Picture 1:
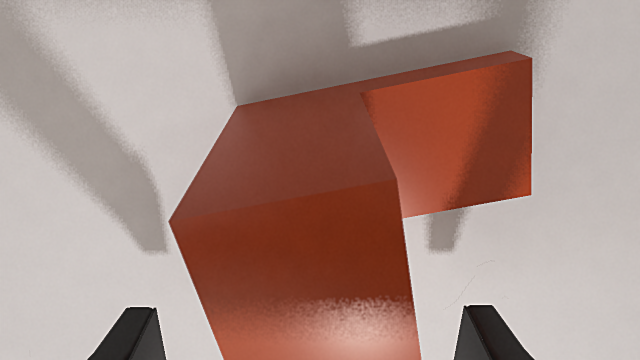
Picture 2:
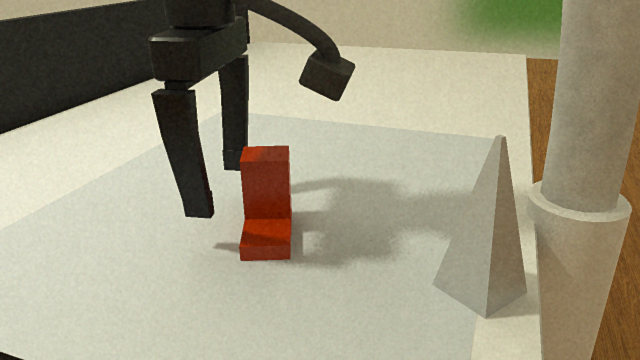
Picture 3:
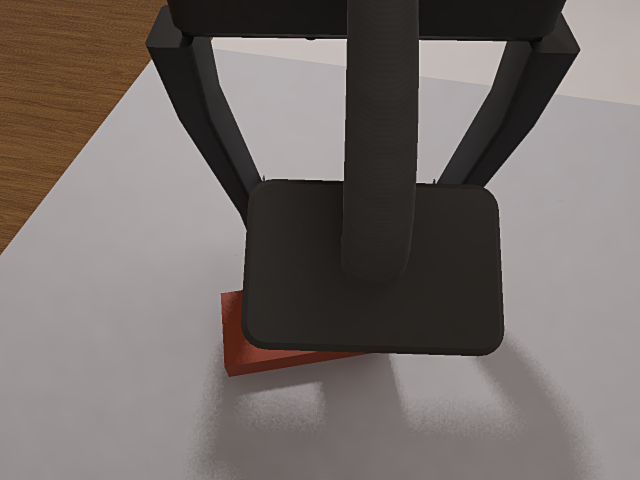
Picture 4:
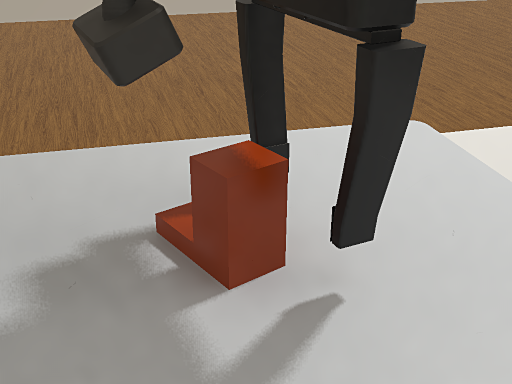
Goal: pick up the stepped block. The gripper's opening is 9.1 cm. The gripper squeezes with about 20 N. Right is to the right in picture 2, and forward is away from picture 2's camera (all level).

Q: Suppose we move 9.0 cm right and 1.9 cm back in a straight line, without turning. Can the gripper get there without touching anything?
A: Yes
